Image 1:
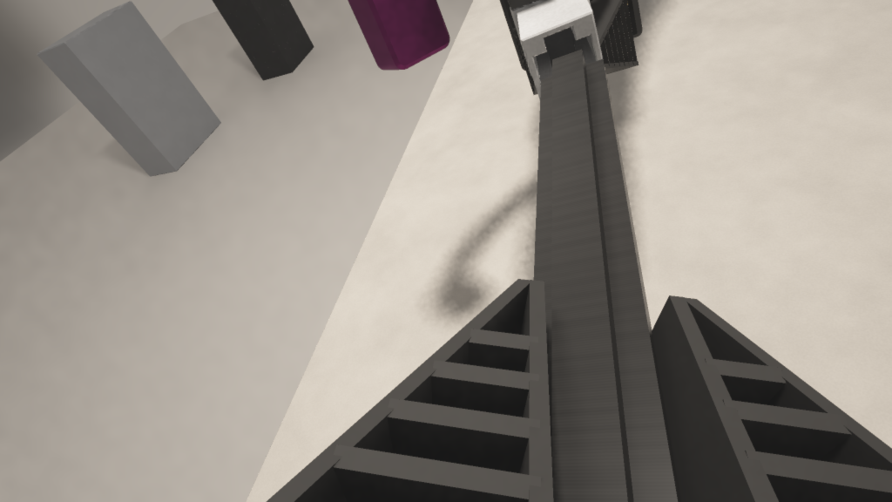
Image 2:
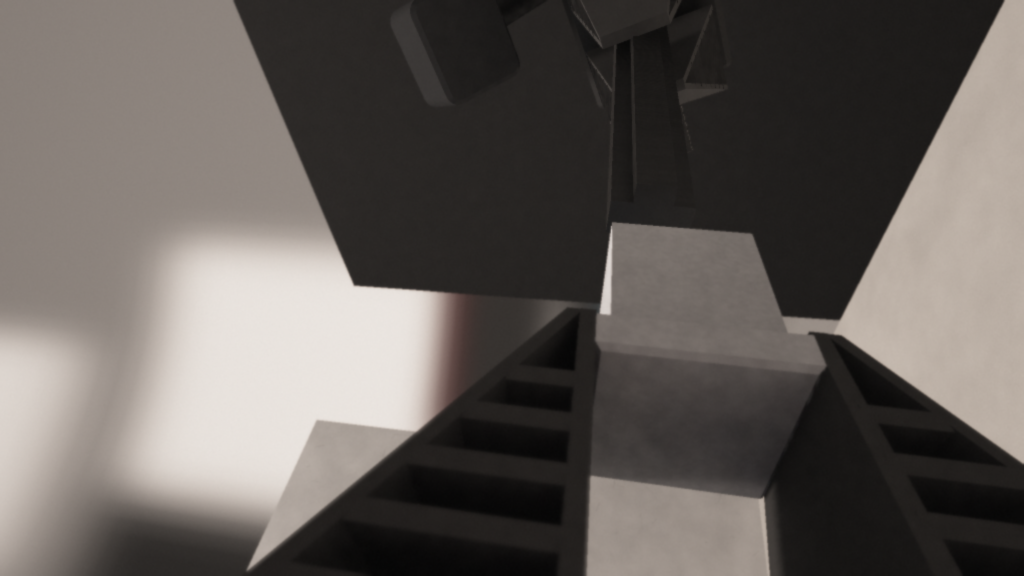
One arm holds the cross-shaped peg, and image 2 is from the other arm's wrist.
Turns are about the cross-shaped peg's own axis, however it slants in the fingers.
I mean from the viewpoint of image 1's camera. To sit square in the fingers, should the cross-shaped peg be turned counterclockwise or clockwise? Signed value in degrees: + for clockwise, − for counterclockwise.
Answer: 24

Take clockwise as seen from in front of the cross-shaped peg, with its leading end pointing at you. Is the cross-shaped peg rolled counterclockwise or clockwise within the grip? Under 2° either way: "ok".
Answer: clockwise

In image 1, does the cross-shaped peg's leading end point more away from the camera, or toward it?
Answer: away
